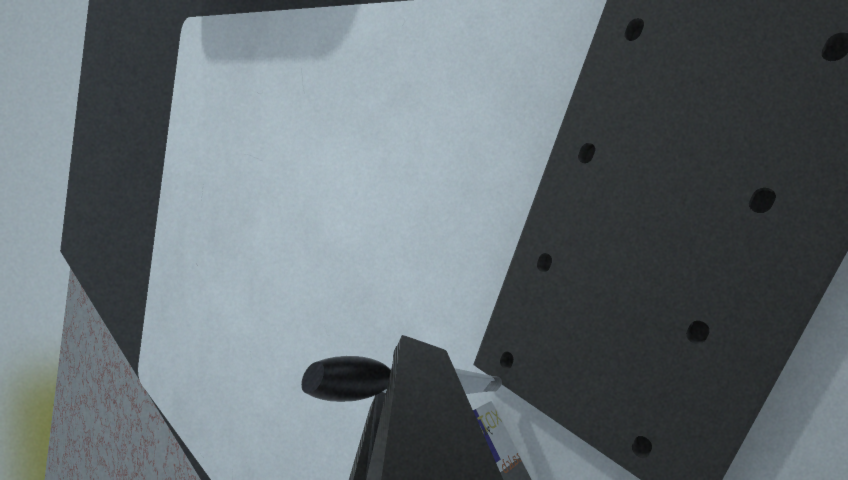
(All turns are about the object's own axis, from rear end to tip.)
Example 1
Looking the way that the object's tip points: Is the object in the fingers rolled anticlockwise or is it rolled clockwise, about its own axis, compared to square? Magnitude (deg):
clockwise, 4.3°
